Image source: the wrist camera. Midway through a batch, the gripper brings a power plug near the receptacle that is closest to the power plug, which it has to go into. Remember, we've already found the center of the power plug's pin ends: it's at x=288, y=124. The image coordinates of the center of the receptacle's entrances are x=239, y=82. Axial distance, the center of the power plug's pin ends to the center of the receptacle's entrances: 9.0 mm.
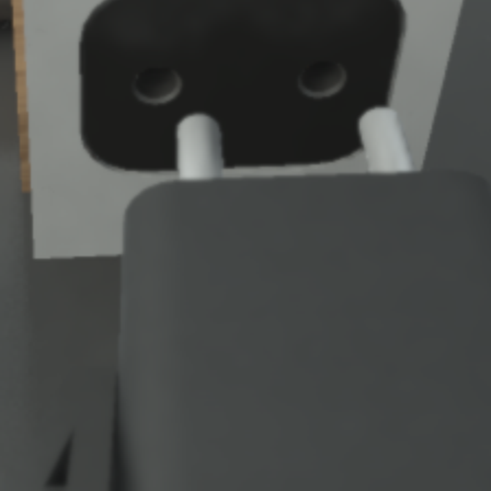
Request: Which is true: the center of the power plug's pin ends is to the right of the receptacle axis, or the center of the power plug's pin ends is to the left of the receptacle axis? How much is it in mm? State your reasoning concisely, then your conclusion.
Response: Tip at x=288, y=124, receptacle at x=239, y=82
Gap along the axis ≈ 9.0 mm
Pushed straight in, it lands at x=272, y=66
Its miss has a component of 35.5 px to the right
Scale that way ≈ 8.86 px/mm
Offset = 35.5 / 8.86 = 4.0 mm
Answer: Right, 4.0 mm
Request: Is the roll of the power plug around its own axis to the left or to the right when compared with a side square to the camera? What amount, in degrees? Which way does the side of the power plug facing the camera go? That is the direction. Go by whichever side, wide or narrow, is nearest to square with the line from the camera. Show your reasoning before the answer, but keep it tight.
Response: Across its tip, its midline runs from x=178, y=128 to x=399, y=119
Square to the camera, that would run from x=180, y=139 to x=399, y=108
So it's rolled about 8° to the right
Answer: Right, 8 degrees
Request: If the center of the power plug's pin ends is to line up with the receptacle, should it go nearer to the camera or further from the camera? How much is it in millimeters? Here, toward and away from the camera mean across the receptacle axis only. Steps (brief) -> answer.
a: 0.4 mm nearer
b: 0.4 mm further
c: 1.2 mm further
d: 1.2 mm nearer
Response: Tip at x=288, y=124, receptacle at x=239, y=82
Gap along the axis ≈ 9.0 mm
Pushed straight in, it lands at x=272, y=66
Its miss has a component of 7.8 px nearer to the camera
Scale that way ≈ 6.48 px/mm
Offset = 7.8 / 6.48 = 1.2 mm
Answer: c
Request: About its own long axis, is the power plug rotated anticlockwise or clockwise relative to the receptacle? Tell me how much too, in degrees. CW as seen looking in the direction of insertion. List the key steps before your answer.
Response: Across its tip, its midline runs from x=178, y=128 to x=399, y=119
Matched to the receptacle, that would run from x=178, y=121 to x=398, y=126
So it's rolled about 5° anticlockwise
Answer: Anticlockwise, 5 degrees
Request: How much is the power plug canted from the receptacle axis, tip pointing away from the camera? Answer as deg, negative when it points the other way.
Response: 4
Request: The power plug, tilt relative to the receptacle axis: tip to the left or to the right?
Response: Right
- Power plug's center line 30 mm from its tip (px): x=330, y=378
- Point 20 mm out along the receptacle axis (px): x=273, y=223
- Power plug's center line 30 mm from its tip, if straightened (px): x=362, y=388
